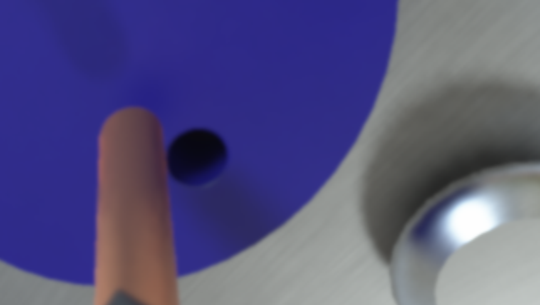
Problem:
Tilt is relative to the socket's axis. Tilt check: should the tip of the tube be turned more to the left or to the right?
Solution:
right
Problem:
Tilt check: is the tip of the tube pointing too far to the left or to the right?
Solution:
left
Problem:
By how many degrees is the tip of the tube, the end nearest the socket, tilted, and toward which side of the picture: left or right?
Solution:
10° to the left
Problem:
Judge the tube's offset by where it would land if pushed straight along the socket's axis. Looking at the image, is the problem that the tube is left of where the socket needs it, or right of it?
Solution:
It's left of it.
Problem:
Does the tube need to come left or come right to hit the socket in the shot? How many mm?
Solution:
Right, 12.4 mm
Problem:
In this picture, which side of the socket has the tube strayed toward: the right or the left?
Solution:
It has strayed toward the left.
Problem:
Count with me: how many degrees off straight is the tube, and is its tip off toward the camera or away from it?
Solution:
4 degrees, toward the camera.
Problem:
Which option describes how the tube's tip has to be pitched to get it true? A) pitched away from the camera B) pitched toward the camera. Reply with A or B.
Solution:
A
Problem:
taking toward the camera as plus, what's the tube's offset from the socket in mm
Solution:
+5.0 mm
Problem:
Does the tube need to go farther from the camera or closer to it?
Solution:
Farther from the camera, by 5.0 mm.
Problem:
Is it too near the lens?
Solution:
Yes
